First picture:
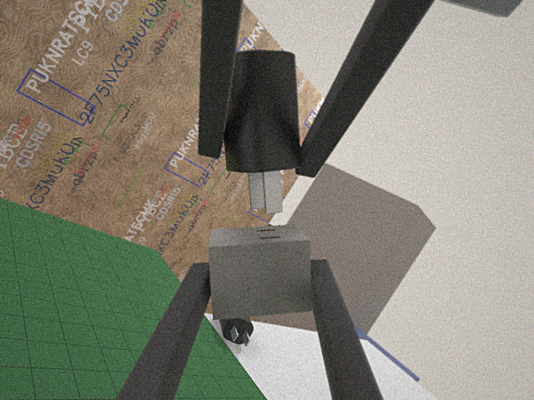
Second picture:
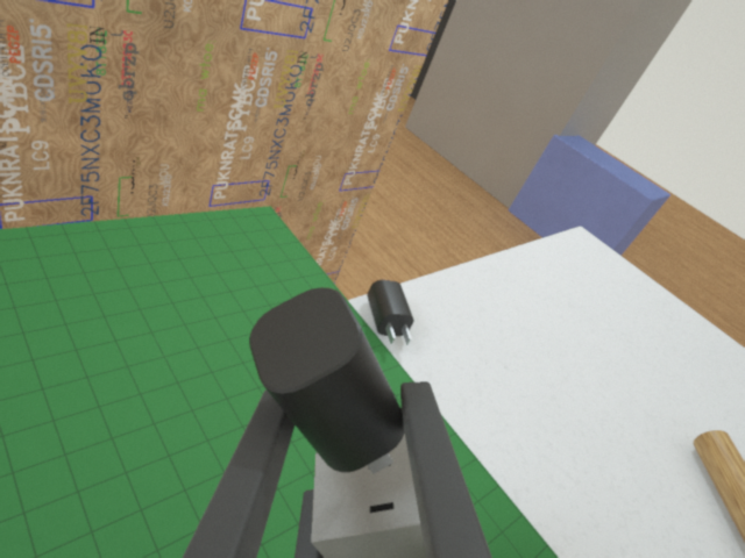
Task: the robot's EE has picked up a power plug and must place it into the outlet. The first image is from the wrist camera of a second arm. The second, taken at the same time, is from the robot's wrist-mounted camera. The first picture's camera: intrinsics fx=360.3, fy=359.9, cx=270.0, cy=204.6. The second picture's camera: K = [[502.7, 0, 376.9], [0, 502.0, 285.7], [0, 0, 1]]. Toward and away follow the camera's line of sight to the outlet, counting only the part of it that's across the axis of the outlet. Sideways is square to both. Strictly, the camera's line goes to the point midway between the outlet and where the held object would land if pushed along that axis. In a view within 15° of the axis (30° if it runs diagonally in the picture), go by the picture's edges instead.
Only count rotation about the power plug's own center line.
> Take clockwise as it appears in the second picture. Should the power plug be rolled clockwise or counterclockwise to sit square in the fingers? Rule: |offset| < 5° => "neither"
clockwise

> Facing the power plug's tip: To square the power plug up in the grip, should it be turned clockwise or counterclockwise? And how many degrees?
21° counterclockwise

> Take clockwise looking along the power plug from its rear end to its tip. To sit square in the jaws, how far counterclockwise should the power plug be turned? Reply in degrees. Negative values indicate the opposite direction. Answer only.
-21

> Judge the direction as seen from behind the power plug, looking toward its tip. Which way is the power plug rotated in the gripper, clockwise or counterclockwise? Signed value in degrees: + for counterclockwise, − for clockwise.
21
